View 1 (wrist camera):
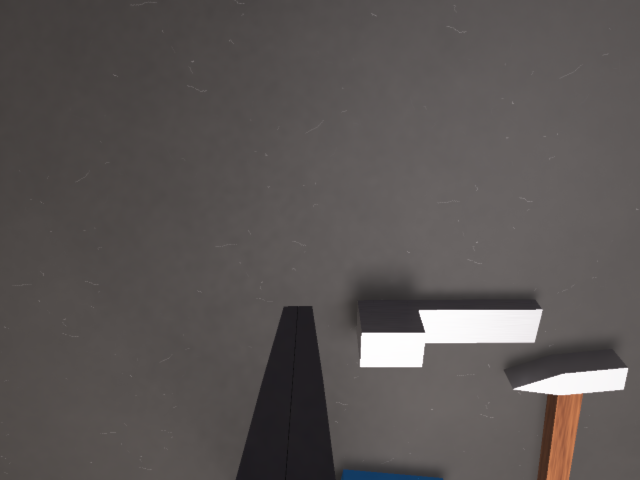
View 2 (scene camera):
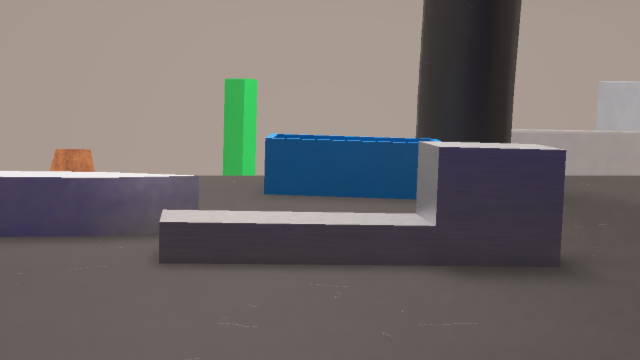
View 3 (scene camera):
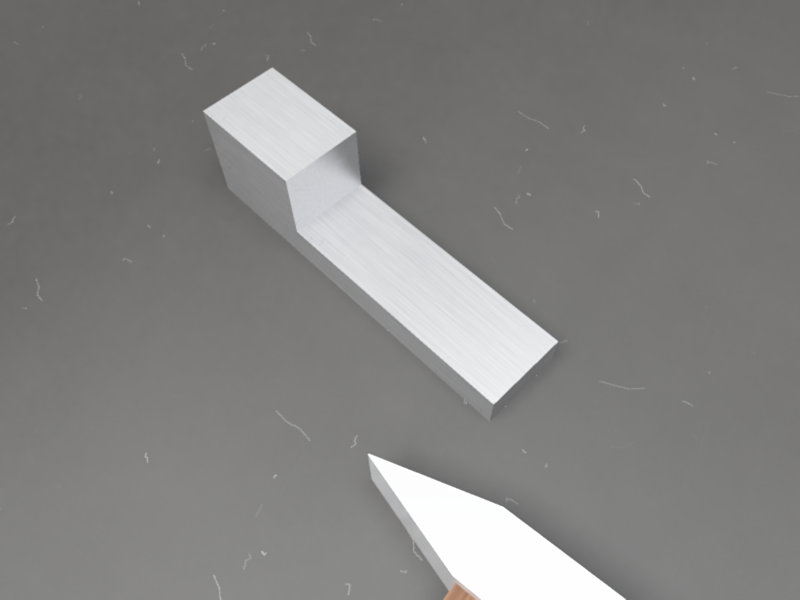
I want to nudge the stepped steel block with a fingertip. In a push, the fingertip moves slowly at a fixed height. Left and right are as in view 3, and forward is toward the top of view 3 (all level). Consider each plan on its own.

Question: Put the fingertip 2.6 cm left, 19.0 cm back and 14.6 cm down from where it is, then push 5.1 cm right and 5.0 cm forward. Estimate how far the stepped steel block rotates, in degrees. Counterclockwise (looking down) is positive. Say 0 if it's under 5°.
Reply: 45

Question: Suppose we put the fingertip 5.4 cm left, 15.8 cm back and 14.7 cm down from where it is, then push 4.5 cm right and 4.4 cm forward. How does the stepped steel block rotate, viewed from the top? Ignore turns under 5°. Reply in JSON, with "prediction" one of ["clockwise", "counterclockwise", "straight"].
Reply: {"prediction": "clockwise"}

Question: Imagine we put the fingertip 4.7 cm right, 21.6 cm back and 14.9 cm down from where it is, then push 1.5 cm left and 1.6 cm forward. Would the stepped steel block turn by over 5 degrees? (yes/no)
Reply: no

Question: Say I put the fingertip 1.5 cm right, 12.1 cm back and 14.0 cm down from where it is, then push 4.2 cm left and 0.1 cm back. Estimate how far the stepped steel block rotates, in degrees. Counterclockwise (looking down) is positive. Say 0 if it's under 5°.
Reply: 8

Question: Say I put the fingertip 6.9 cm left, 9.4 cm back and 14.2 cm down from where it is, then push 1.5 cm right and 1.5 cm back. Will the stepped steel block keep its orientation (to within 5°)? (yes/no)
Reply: yes

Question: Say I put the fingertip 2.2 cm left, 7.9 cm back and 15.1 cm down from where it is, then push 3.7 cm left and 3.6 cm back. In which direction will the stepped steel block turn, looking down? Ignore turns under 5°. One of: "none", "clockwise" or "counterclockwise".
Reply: counterclockwise

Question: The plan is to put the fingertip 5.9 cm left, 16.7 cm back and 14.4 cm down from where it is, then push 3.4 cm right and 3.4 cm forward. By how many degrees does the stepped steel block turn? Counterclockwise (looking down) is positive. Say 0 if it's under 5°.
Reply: -15
